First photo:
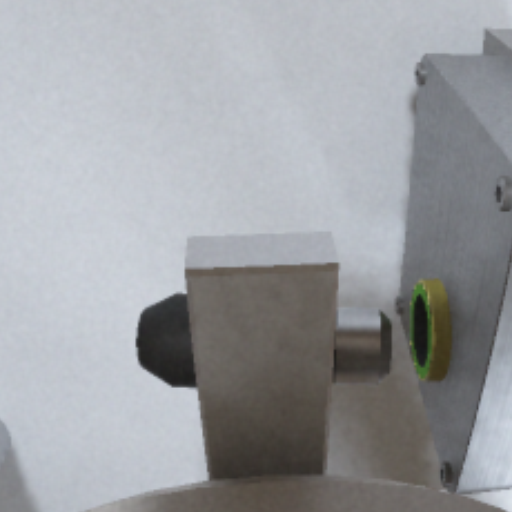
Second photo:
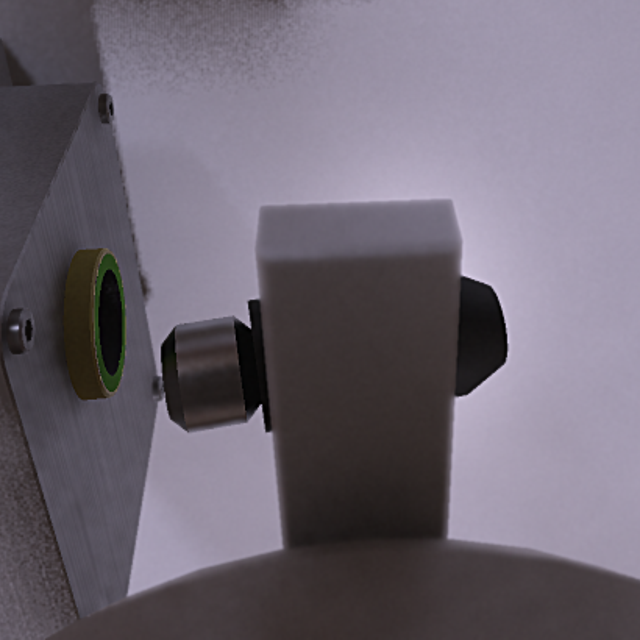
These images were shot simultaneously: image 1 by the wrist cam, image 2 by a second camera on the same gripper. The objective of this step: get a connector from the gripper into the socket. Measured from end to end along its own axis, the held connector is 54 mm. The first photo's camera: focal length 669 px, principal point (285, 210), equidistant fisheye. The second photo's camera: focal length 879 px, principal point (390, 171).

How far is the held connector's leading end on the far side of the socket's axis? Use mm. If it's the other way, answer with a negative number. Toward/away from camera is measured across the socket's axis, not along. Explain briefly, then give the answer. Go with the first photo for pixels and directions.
The first photo: tip at (389, 347), socket at (420, 330)
The second photo: tip at (166, 381), socket at (111, 321)
Let g be the gap along the axis, d the offset away from the first photo's camera, and s the offset downward in the first photo
s ≈ 3.3 mm
In the first photo it looks 6.8 mm out along the axis: 0.98 g + 0.22 d = 6.8
In the second photo it looks 9.8 mm across the axis (down is positive): -0.98 d - 0.19 s = 9.8
Solving: g = 9.3 mm, d = -10.6 mm
Final answer: -10.6
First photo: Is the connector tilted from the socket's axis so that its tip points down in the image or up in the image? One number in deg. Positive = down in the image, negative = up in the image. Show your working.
Tip at (389, 347)
50 mm back along its center line: (161, 339)
If it were straight, that would be at (156, 352)
The difference has a component of 13.5 px up in the image
At about 4.57 px/mm, that's 13.5 / 4.57 = 3.0 mm
Its tail end leans asin(3.0 / 50) = 3° that way, so its tip points down in the image
Final answer: 3
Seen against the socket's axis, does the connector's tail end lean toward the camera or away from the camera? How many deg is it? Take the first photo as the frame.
Away, 6°
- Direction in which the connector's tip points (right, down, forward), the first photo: [1.00, 0.02, -0.08]
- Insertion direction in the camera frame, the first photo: [1.00, -0.02, 0.03]
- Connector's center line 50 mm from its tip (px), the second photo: (472, 328)
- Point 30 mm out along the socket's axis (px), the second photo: (296, 307)
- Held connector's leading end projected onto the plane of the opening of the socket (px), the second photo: (105, 386)
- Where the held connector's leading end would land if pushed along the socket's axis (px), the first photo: (431, 344)
